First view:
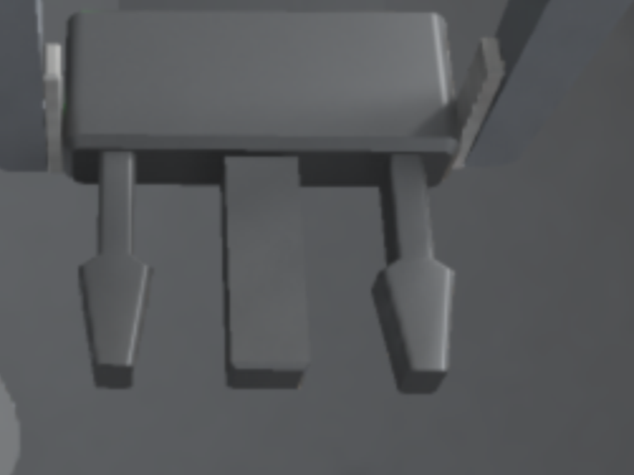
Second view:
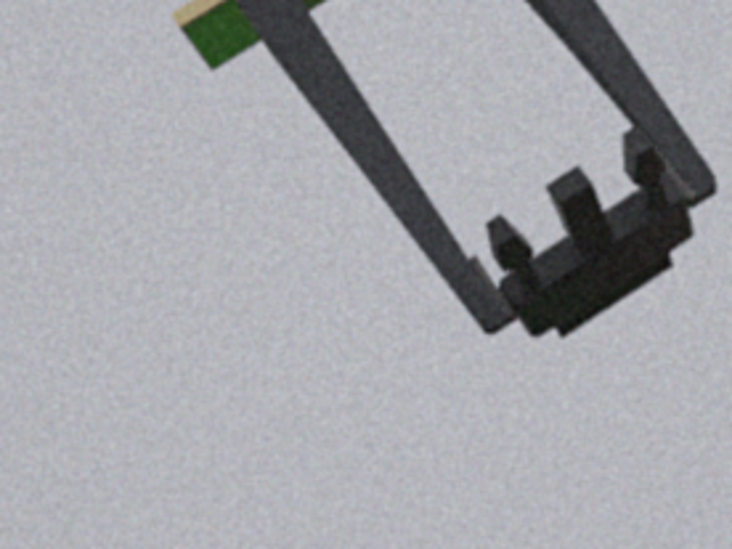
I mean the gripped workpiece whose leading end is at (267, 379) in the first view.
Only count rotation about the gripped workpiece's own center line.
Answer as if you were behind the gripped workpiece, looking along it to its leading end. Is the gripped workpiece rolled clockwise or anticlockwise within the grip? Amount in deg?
0°
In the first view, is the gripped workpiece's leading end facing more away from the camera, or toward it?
toward
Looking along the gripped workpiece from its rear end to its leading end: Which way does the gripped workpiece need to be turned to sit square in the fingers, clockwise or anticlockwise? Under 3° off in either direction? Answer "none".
none
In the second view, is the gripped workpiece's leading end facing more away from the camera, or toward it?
toward
